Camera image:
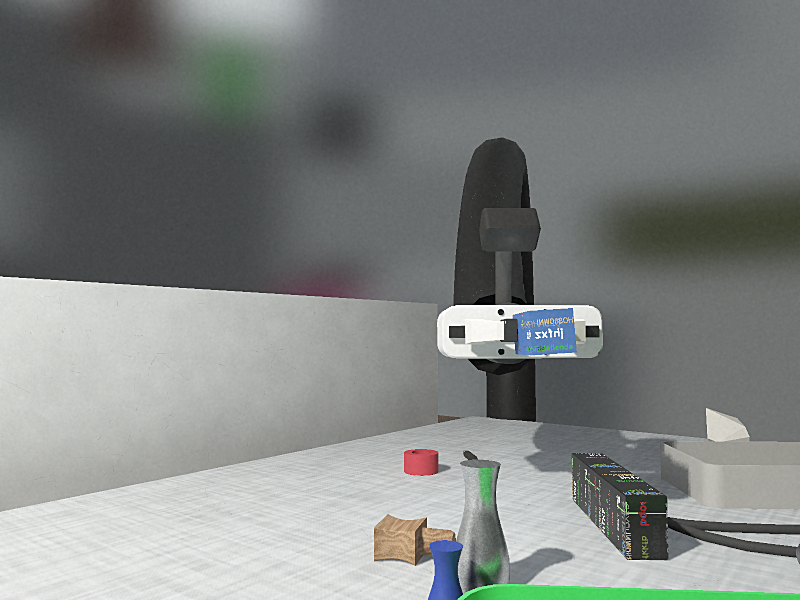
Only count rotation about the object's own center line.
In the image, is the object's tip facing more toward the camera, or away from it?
Toward
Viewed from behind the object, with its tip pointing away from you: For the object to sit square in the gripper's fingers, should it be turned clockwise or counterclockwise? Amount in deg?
Counterclockwise, 4 degrees
